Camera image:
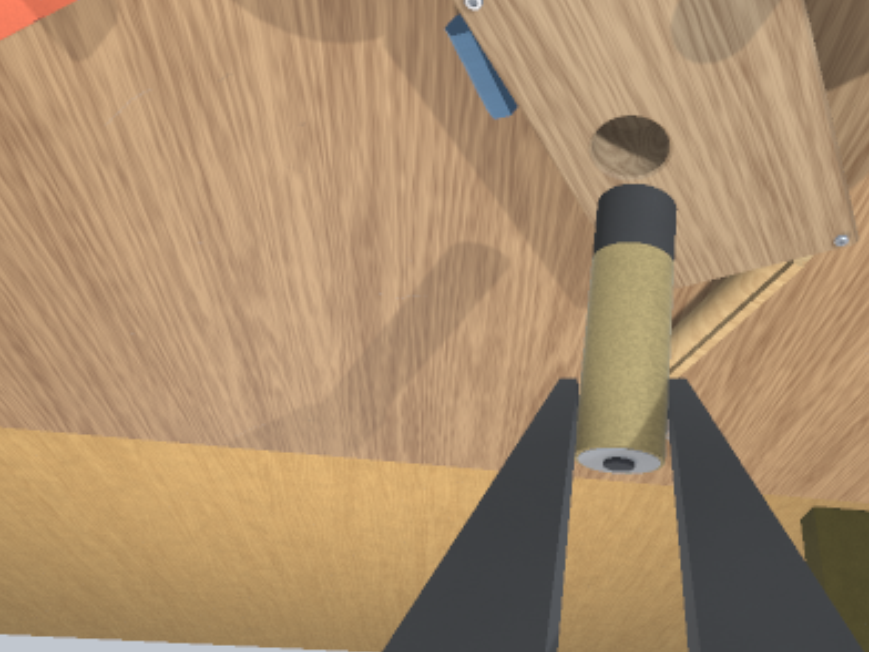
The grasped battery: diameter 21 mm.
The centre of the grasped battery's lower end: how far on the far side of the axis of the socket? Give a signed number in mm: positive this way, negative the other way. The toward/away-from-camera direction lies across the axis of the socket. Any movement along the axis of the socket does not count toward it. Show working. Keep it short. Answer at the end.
Leading end at (637, 206), socket at (630, 149)
Gap along the axis ≈ 27.5 mm
Pushed straight in, it lands at (636, 136)
Its miss has a component of 12.7 px nearer to the camera
Scale that way ≈ 2.72 px/mm
Offset = 12.7 / 2.72 = 4.7 mm
Answer: -4.7

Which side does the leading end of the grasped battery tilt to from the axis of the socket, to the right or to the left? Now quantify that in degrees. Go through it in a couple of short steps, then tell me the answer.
Leading end at (637, 206)
50 mm back along its center line: (624, 380)
If it were straight, that would be at (639, 365)
The difference has a component of 14.7 px to the left
At about 4.28 px/mm, that's 14.7 / 4.28 = 3.4 mm
Its back end leans asin(3.4 / 50) = 4° that way, so its leading end points to the right
Answer: 4° right

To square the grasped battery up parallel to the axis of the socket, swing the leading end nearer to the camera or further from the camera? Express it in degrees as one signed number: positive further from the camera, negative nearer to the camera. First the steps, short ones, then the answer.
If it were straight, the grasped battery would be seen about 45° from end-on
It's seen about 55° from end-on
Its back end leans 55 - 45 = 10° further from the camera, so its leading end points nearer to the camera
Answer: +10
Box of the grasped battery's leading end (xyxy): [597, 182, 676, 229]
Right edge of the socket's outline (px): (670, 148)
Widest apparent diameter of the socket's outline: 78 px
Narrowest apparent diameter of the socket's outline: 60 px
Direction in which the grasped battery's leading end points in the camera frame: [0.07, -0.90, 0.42]
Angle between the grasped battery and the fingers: 38°
